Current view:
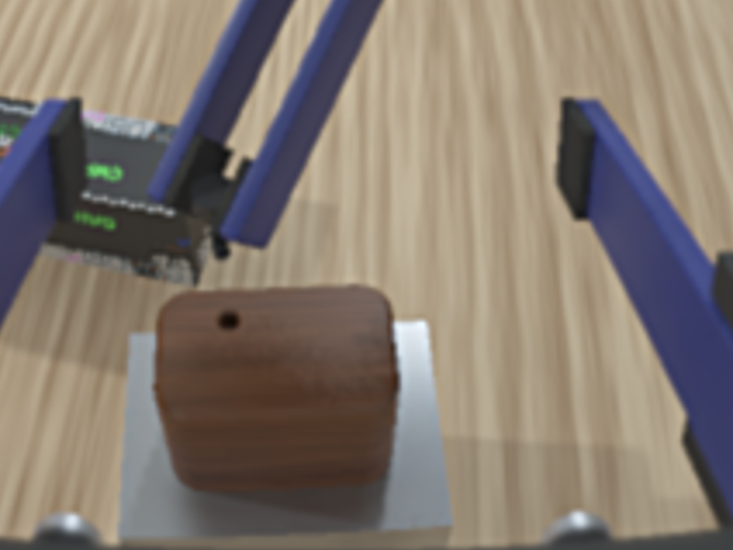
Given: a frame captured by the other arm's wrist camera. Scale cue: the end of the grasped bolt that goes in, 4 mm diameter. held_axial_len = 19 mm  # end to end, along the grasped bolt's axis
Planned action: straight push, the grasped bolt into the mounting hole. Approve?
Yes. It's lined up and straight, so guide it straight in.
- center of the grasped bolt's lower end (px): (221, 254)
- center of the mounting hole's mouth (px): (229, 319)
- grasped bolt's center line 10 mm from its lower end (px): (217, 222)
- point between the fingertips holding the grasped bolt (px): (205, 224)
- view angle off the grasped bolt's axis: 39°
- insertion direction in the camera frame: [0.01, 0.75, 0.66]
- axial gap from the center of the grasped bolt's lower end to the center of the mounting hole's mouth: 23.1 mm
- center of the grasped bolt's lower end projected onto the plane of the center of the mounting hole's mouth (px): (229, 319)
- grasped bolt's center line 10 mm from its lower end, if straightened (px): (218, 222)
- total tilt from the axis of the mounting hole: 0°
